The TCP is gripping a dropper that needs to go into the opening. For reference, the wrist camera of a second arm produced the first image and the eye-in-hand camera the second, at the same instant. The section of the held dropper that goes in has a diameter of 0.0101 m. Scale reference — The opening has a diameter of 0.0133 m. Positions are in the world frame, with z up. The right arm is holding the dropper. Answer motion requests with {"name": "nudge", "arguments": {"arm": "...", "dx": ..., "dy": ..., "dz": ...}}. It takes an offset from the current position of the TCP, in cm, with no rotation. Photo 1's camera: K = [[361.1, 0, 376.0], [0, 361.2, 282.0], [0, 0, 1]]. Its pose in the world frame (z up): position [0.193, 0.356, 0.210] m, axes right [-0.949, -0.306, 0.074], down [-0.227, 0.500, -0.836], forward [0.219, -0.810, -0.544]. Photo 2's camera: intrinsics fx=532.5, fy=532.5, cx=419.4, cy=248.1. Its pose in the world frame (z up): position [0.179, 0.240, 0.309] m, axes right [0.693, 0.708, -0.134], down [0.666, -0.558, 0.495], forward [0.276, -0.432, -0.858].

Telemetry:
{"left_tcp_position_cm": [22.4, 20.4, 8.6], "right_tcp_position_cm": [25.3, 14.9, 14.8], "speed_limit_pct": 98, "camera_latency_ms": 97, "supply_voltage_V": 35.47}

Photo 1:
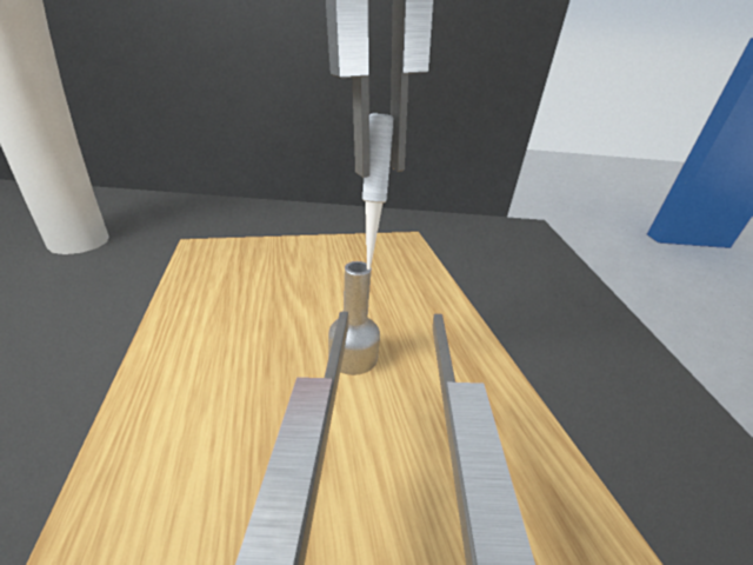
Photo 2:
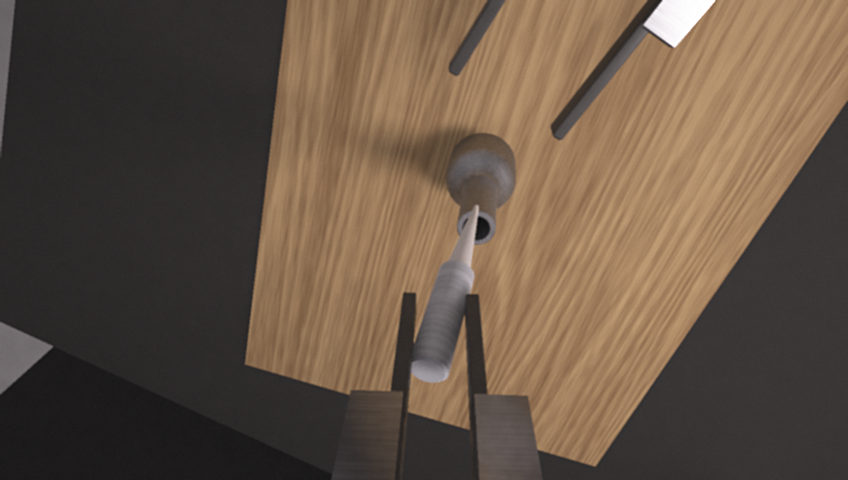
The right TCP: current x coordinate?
25.3 cm
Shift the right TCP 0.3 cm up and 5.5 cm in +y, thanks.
{"name": "nudge", "arguments": {"arm": "right", "dx": 0.0, "dy": 5.5, "dz": 0.3}}
